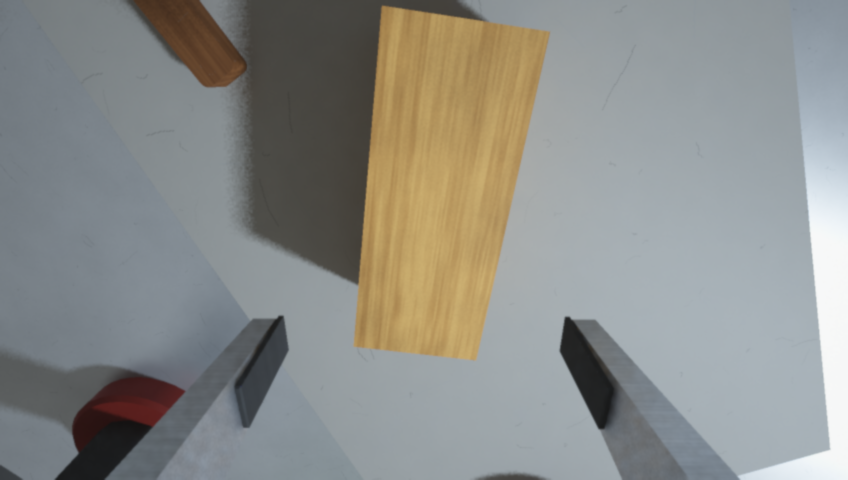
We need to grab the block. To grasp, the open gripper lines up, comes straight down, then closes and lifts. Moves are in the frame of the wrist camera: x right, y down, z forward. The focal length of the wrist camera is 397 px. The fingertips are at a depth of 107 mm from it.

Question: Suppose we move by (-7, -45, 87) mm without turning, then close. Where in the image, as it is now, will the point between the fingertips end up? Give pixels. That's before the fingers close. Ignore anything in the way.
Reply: (410, 199)

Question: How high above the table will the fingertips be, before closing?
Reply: 37 mm

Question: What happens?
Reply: A finger hits the block on the way in.

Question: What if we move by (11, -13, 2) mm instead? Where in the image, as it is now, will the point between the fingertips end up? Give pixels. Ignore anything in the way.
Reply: (464, 282)

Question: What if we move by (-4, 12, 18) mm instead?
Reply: (410, 356)

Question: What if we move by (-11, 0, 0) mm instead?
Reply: (382, 333)

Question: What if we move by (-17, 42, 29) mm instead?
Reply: (374, 437)

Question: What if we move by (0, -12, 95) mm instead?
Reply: (424, 266)

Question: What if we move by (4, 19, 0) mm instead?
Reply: (439, 402)
